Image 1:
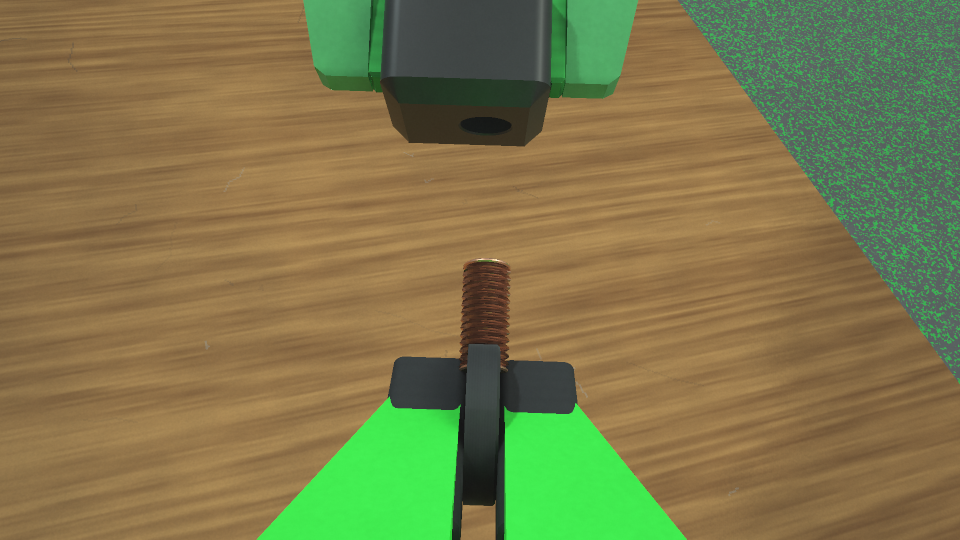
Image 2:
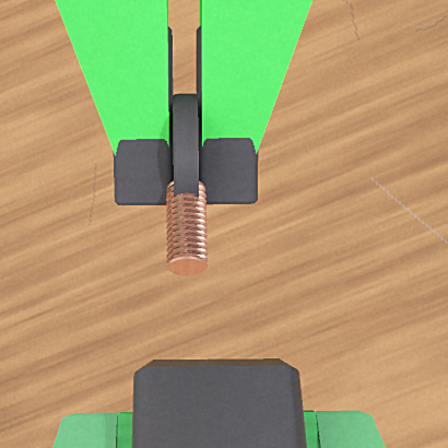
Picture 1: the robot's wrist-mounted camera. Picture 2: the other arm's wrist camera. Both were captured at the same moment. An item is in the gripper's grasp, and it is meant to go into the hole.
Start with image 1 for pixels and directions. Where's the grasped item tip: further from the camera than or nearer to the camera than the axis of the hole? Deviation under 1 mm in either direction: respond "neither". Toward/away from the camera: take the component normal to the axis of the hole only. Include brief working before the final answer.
Image 1: tip at [487, 265], hole at [485, 126]
Image 2: tip at [187, 267], hole at [194, 386]
Let g be the gap along the axis, d the offset away from image 1's camera, and s the offset to the right in image 1
s ≈ 0.8 mm
In image 1 it looks 16.8 mm out along the axis: 0.94 g + 0.34 d = 16.8
In image 2 it looks 16.8 mm out along the axis: 0.88 g - 0.48 d + 0.01 s = 16.8
Solving: g = 18.4 mm, d = -1.3 mm
Answer: nearer
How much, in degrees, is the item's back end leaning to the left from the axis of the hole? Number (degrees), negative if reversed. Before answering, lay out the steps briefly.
Tip at [487, 265]
20 mm back along its center line: [481, 429]
If it were straight, that would be at [481, 432]
The difference has a component of 0.1 px to the left
At about 8.6 px/mm, that's 0.1 / 8.6 = 0.0 mm
Its back end leans asin(0.0 / 20) = 0° that way
Answer: 0
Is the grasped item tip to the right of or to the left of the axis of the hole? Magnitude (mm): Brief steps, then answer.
Tip at [487, 265], hole at [485, 126]
Gap along the axis ≈ 18.4 mm
Pushed straight in, it lands at [491, 122]
Its miss has a component of 6.0 px to the right
Scale that way ≈ 7.87 px/mm
Offset = 6.0 / 7.87 = 0.8 mm
Answer: right, 0.8 mm
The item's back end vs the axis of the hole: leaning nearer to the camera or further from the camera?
nearer
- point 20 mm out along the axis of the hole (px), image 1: [480, 280]
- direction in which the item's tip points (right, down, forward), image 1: [0.03, -0.94, 0.34]
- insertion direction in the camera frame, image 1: [0.03, -0.98, 0.18]
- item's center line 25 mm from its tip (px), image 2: [185, 123]
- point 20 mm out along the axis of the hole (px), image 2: [192, 264]
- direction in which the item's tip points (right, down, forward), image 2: [0.00, 0.89, -0.46]
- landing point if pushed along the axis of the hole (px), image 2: [189, 381]
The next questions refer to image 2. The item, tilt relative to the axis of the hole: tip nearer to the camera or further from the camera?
further
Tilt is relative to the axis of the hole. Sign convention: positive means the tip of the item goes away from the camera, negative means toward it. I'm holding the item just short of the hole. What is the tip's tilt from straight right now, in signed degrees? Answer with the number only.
9
